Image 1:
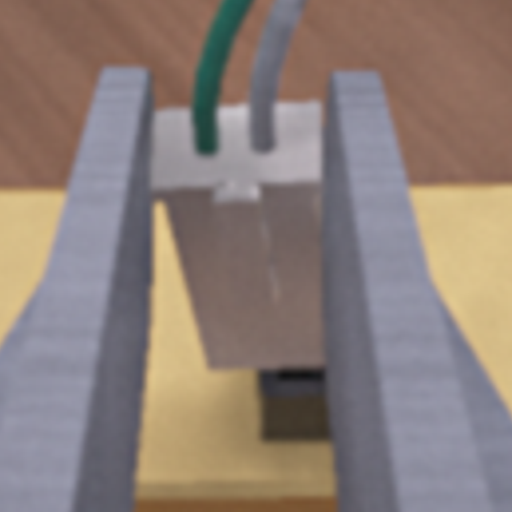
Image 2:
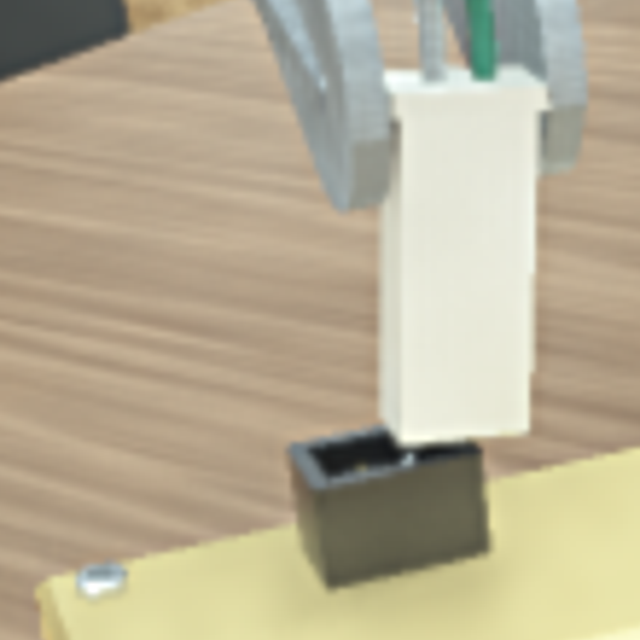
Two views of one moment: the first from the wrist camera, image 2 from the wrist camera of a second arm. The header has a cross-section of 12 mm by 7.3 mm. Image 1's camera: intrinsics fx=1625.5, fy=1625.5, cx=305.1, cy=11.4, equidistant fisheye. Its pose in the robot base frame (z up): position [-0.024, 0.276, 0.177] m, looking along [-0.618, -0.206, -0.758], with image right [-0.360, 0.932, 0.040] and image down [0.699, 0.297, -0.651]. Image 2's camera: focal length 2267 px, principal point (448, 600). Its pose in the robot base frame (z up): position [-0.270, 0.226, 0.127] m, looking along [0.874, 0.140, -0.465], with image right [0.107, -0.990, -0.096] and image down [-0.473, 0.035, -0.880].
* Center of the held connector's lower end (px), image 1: (271, 337)
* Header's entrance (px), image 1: (342, 344)
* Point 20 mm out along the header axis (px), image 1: (357, 223)
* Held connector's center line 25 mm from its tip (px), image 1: (242, 181)
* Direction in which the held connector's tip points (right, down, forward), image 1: [0.07, 0.64, 0.76]
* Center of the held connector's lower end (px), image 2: (454, 427)
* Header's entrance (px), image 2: (383, 448)
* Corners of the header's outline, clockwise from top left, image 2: (305, 447), (437, 419), (462, 449), (326, 479)
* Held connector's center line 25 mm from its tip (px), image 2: (458, 140)
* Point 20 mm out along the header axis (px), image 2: (356, 226)
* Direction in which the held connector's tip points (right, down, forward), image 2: [-0.01, 0.90, 0.43]
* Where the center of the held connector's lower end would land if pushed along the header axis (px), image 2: (455, 435)
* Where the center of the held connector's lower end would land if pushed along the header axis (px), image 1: (271, 341)

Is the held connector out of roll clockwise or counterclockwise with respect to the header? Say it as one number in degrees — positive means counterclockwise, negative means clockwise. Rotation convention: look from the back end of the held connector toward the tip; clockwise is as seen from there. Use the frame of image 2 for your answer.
-2

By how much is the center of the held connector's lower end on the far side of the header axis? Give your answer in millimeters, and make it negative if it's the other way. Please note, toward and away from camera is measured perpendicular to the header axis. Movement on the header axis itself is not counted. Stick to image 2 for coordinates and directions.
1

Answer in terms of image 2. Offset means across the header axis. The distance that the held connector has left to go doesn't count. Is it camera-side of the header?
No.

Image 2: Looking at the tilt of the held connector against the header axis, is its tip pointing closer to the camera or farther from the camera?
Closer

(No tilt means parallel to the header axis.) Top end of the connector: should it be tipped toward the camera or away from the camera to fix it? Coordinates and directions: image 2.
toward

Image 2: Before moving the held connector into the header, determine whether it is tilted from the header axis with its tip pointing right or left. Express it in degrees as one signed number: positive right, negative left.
-6

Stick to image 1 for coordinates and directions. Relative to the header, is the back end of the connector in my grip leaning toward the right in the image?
No

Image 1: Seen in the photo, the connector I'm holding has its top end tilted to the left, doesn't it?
Yes
